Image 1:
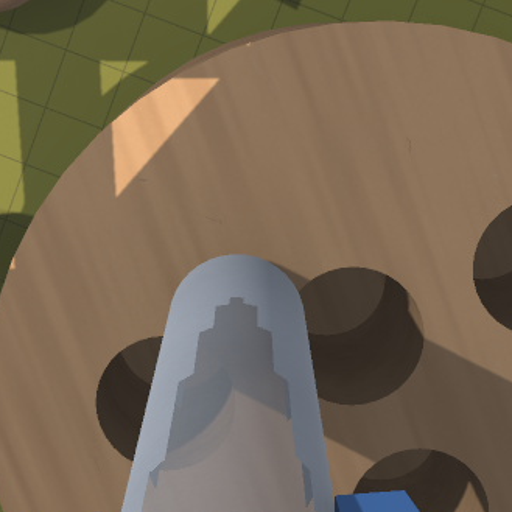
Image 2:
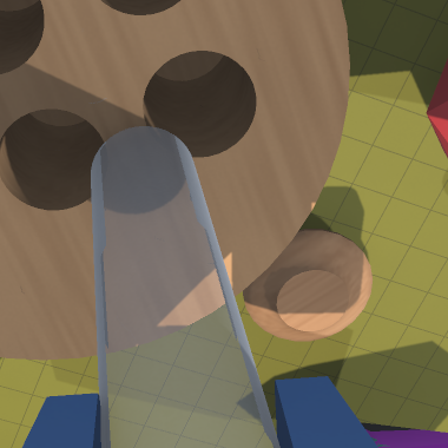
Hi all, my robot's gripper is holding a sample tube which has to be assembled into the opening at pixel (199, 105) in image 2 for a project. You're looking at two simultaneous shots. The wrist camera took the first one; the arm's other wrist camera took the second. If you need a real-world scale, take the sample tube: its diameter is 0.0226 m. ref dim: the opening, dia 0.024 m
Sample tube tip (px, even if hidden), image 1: (236, 318)
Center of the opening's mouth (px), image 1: (165, 403)
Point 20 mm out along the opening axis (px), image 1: (160, 441)
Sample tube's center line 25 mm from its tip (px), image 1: (234, 363)
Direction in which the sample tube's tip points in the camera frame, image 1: [0.08, -0.22, 0.97]
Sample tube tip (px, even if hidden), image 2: (142, 173)
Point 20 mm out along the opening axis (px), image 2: (209, 142)
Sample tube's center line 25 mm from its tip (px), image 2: (151, 223)
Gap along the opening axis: 0.6 mm
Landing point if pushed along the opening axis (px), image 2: (142, 172)
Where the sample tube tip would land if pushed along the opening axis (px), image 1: (236, 317)
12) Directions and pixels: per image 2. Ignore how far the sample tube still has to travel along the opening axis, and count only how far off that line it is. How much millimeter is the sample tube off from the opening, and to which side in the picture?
14.4 mm to the left
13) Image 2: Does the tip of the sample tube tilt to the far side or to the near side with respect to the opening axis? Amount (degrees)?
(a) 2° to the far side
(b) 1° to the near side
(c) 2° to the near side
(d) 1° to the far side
a
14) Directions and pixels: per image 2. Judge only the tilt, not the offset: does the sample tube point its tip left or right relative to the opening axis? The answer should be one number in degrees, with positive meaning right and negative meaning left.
-2
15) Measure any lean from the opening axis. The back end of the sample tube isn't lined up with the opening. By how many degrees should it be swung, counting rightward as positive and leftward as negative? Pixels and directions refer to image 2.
-2°
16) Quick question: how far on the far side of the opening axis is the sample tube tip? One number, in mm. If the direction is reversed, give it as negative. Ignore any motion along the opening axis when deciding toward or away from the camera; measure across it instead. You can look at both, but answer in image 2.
13.2
